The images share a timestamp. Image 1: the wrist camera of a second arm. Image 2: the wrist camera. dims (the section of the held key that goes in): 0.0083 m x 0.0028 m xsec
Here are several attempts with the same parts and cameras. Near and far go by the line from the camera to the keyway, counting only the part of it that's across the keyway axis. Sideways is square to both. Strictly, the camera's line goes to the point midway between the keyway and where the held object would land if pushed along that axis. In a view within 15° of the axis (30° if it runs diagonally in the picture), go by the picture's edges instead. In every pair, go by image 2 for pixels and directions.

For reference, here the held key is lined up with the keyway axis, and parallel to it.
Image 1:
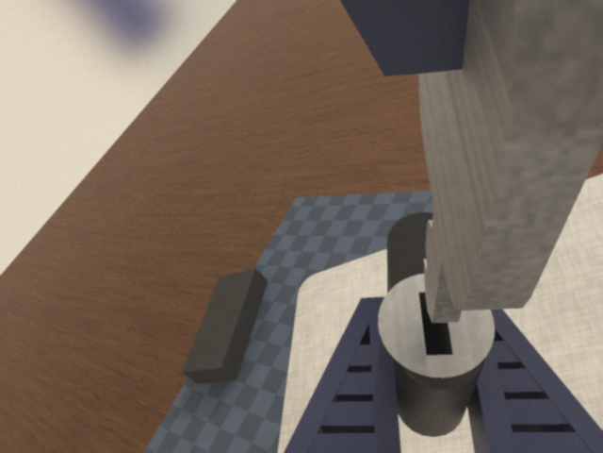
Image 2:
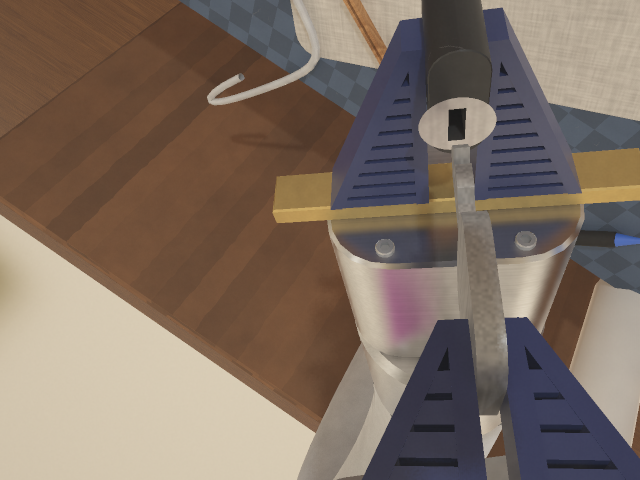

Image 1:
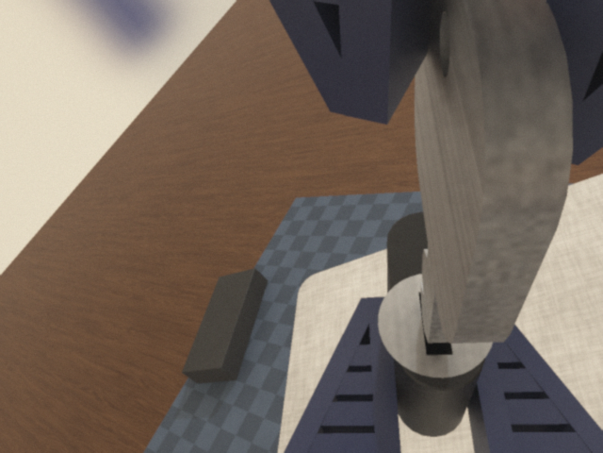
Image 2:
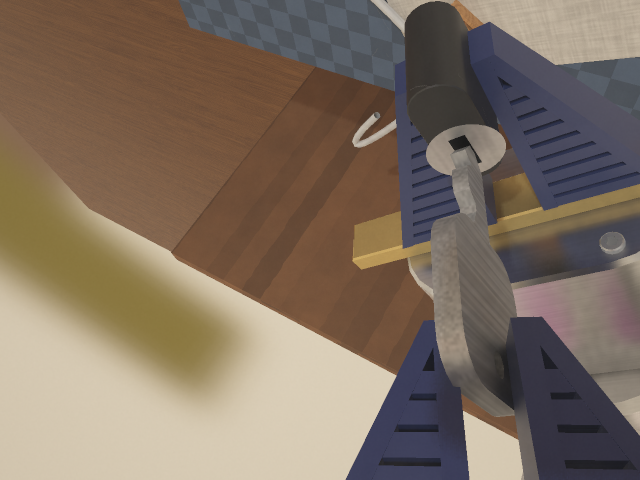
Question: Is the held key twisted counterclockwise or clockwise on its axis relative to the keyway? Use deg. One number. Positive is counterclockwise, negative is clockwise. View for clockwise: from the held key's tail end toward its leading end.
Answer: 0
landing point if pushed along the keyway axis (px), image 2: (464, 151)
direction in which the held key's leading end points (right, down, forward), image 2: [0.06, -0.85, 0.53]
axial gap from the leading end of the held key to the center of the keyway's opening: 0.2 mm

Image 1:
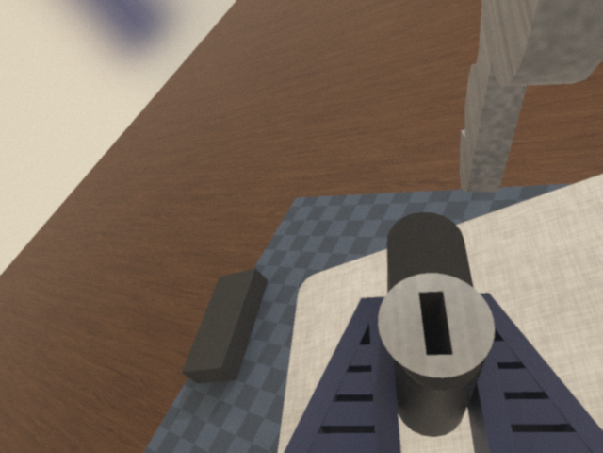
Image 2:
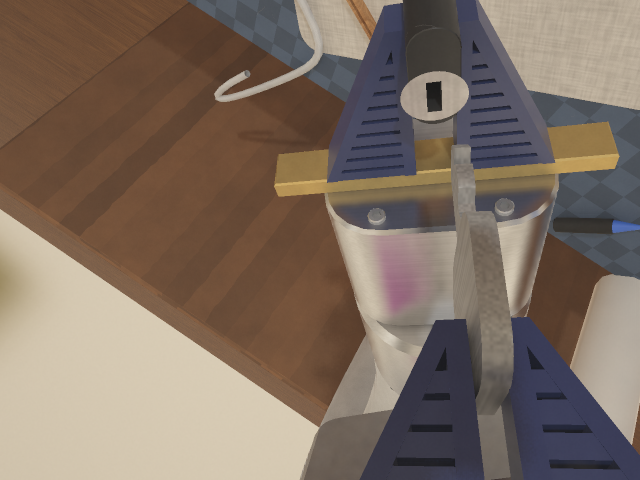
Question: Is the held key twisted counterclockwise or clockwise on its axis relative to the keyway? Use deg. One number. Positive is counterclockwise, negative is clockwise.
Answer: -5
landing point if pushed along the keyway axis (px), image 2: (450, 72)
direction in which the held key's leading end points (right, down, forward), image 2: [0.04, -0.86, 0.51]
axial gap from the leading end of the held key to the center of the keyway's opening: 19.9 mm

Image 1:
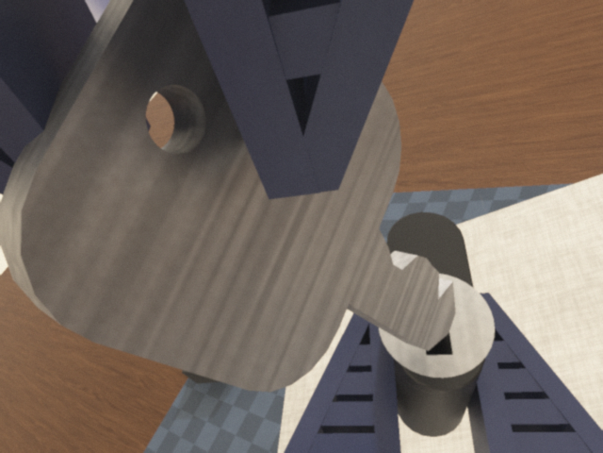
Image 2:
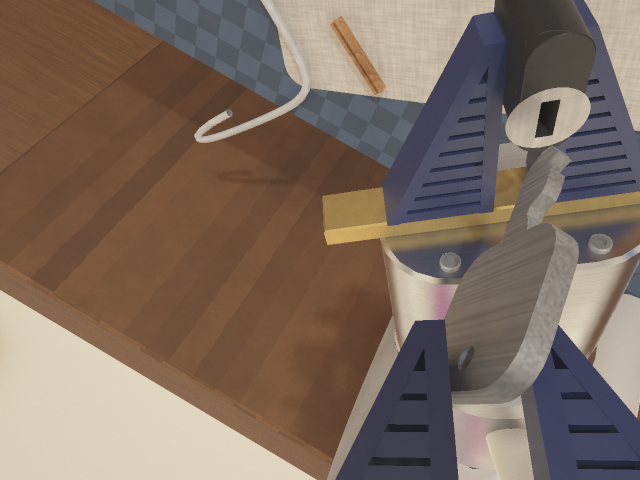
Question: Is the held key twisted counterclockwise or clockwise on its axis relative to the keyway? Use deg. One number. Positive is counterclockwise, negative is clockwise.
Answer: -30
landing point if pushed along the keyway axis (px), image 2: (545, 128)
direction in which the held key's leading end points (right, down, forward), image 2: [0.44, -0.82, 0.37]
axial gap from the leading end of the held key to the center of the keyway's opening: 5.8 mm

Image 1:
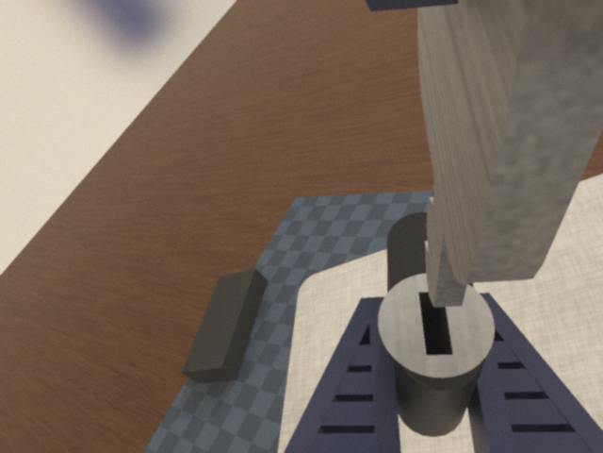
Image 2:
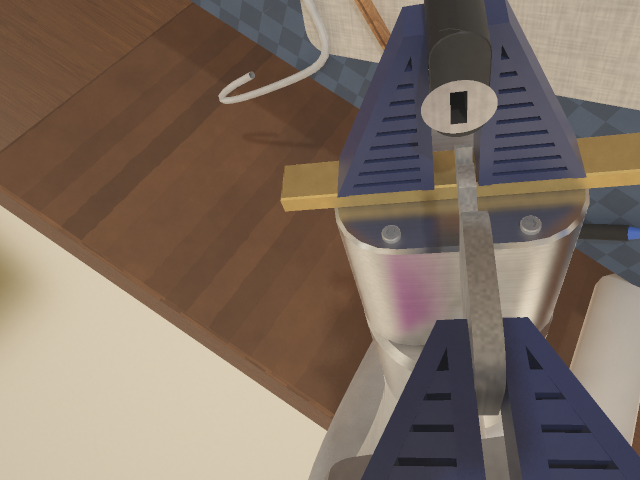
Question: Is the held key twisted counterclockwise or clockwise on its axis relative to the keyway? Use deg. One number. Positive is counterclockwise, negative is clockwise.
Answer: 0
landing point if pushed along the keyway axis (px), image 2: (458, 108)
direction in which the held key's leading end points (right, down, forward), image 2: [0.06, -0.86, 0.50]
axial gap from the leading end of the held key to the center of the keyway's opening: 9.9 mm

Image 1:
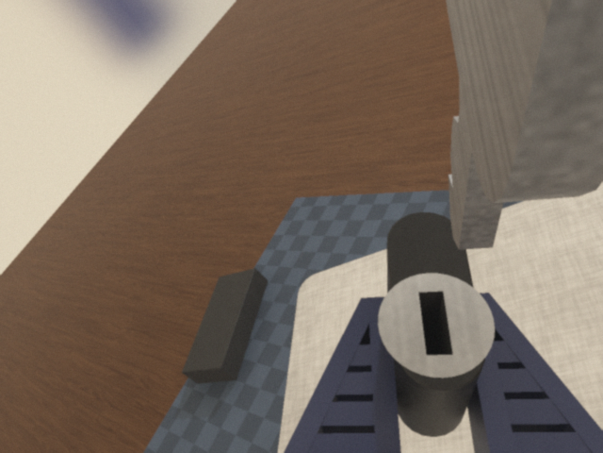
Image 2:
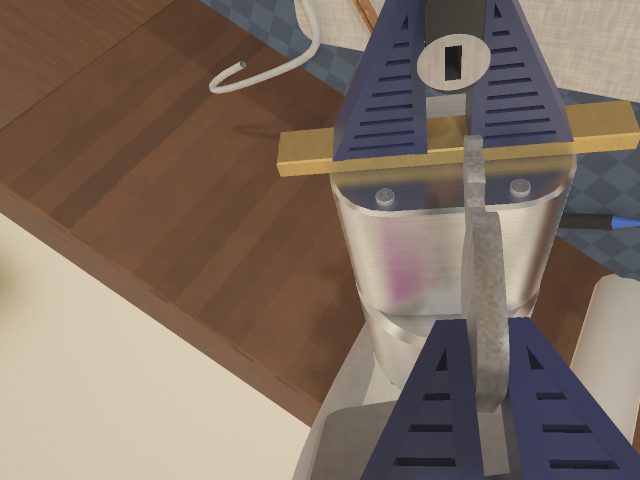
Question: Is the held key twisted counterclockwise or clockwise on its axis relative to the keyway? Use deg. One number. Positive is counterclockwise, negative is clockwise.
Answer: -1
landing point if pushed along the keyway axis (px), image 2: (462, 60)
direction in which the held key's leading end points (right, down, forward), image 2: [0.08, -0.90, 0.44]
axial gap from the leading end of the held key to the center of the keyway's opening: 20.2 mm
